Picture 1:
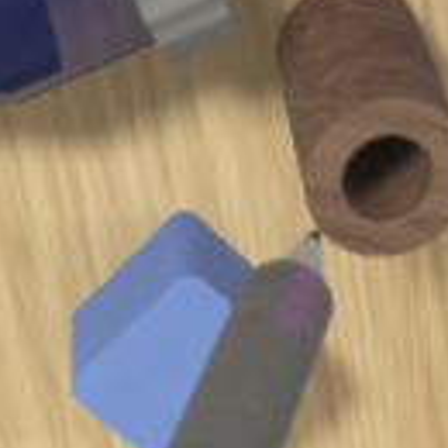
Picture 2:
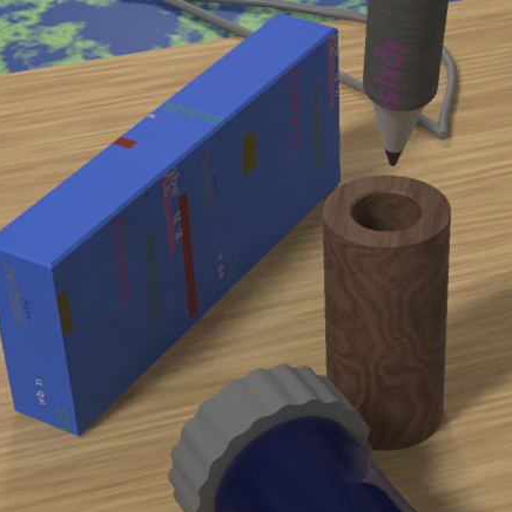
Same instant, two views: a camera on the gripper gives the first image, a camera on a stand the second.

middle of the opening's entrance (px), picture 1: [387, 180]
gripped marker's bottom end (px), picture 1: [315, 233]
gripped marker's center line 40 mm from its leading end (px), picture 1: [248, 394]
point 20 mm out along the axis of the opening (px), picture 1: [408, 247]
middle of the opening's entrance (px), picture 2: [386, 210]
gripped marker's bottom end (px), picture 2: [392, 163]
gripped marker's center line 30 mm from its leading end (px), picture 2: [405, 30]
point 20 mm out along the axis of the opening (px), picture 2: [387, 112]
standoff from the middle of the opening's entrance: 17.1 mm
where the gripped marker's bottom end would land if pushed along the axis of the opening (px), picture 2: [391, 248]
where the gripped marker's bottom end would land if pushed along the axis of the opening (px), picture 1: [302, 177]

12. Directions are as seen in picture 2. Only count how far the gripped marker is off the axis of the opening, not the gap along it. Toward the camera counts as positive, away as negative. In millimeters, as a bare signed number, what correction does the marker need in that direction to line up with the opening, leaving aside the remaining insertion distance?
-11.7

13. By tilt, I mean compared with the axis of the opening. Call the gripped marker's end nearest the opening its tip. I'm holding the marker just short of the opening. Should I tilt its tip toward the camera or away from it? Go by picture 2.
Toward the camera.

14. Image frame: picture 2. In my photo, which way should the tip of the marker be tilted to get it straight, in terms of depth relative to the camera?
Toward the camera

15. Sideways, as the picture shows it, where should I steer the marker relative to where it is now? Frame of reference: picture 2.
Further left

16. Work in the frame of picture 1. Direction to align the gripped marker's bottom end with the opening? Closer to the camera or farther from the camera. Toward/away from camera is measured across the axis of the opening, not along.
farther

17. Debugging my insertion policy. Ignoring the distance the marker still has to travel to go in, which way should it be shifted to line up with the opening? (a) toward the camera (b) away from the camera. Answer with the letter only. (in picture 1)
b
